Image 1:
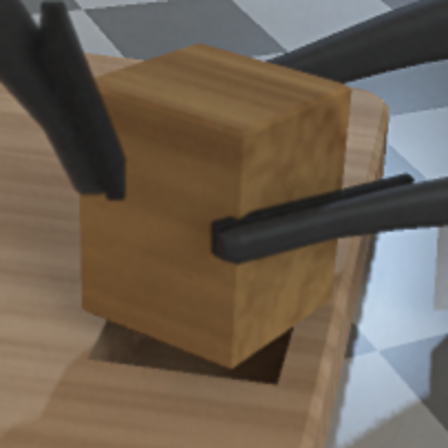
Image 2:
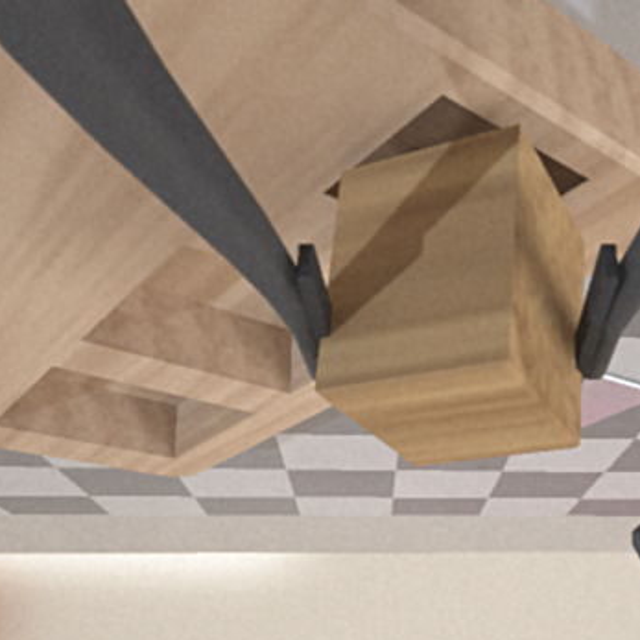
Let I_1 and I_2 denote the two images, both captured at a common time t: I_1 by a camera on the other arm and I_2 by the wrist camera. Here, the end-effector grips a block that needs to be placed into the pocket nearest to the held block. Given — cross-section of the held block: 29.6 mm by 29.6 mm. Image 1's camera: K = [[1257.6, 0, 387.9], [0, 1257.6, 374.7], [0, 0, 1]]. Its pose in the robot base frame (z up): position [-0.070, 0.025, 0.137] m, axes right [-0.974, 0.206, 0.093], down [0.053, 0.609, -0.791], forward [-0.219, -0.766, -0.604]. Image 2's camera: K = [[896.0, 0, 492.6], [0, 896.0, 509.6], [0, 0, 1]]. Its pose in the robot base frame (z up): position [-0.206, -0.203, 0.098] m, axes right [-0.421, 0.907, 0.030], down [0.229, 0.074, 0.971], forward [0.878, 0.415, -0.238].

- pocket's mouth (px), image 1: (203, 318)
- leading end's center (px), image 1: (210, 307)
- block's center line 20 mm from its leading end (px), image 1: (214, 197)
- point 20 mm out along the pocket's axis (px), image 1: (203, 216)
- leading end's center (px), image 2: (469, 204)
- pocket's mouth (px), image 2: (455, 186)
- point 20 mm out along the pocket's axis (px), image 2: (458, 298)
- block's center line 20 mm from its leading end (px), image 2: (461, 312)
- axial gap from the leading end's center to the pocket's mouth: 3 mm
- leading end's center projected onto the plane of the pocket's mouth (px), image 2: (468, 185)
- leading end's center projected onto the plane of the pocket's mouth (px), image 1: (210, 324)

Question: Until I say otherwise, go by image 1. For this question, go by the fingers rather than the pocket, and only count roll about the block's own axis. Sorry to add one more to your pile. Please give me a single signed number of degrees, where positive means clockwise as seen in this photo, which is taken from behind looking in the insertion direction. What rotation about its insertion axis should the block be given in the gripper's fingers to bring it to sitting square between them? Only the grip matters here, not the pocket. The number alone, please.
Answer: 25

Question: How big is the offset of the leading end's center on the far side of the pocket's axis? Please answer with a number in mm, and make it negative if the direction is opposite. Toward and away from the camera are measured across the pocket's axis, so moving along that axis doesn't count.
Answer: -2

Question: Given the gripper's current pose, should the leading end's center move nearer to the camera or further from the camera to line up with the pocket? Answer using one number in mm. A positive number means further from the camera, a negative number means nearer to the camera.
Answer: 2

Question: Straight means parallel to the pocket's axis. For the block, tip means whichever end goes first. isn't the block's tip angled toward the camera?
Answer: yes

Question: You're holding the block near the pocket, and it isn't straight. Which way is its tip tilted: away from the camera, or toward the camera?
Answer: toward

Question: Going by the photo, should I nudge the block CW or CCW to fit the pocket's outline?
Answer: Nudge it 24° CCW.

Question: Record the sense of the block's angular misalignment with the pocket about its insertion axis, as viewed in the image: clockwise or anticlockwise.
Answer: clockwise
